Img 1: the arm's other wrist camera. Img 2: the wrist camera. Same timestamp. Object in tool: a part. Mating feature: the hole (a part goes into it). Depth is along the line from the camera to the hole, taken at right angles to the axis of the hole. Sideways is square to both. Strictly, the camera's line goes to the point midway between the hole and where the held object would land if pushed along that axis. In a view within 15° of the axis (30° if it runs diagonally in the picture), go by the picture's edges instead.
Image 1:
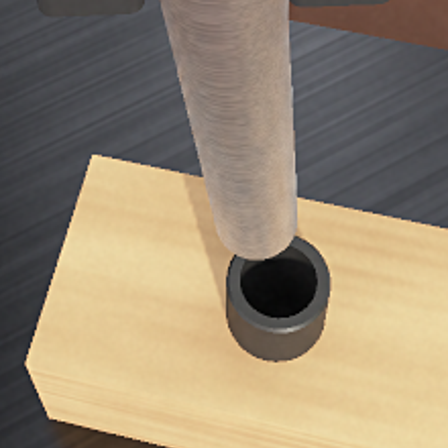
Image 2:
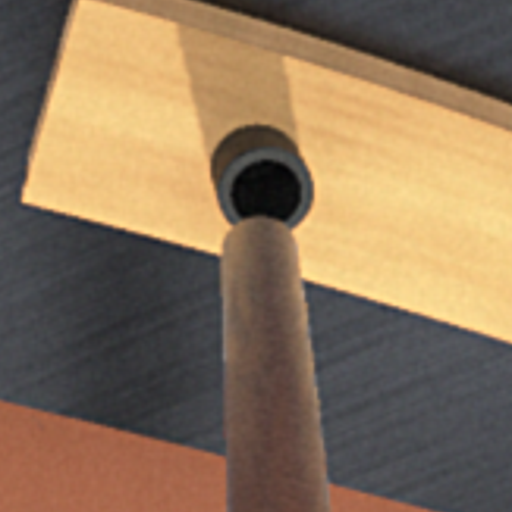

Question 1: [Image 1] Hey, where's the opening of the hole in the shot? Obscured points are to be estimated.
(278,280)
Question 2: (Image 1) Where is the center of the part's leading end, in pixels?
(256,219)
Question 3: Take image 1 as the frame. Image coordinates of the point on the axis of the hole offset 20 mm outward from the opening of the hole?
(284,218)
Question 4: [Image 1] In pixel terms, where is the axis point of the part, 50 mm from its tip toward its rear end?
(229,36)
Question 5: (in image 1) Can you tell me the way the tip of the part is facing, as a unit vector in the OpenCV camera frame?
[0.08, 0.47, 0.88]
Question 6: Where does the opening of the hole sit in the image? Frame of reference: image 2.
(266,193)
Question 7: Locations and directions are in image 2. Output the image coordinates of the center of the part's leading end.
(259,251)
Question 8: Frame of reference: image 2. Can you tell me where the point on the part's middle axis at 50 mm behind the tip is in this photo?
(277,491)
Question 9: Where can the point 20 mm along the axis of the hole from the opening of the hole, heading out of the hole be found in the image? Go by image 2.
(284,242)
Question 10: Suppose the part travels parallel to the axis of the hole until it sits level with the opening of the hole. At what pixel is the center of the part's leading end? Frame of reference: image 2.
(242,197)
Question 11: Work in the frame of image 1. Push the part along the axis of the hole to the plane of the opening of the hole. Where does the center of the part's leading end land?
(253,286)
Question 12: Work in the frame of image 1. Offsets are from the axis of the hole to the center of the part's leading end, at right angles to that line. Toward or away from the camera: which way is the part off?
Toward the camera
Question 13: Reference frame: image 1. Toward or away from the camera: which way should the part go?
Away from the camera
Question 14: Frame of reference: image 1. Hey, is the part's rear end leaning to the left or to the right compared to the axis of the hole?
left
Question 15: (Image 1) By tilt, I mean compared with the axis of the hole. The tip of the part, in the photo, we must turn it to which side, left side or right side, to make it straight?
left
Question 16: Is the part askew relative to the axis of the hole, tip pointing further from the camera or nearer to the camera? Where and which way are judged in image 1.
further
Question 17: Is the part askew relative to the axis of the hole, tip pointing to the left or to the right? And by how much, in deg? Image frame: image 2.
right, 6°
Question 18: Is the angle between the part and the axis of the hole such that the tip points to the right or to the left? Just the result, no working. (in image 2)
right
